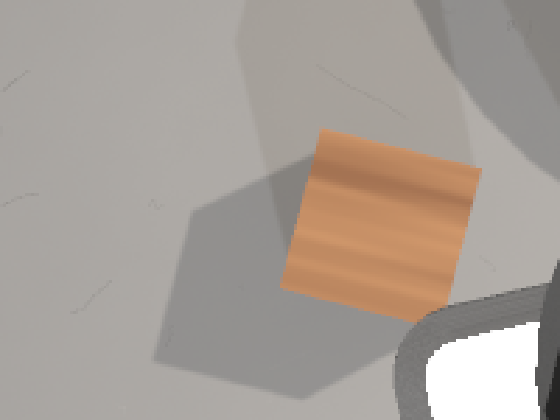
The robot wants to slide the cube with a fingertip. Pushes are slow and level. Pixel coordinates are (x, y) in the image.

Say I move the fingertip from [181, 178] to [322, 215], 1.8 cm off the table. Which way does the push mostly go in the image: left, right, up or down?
right

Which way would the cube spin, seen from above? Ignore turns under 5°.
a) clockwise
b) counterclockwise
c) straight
c
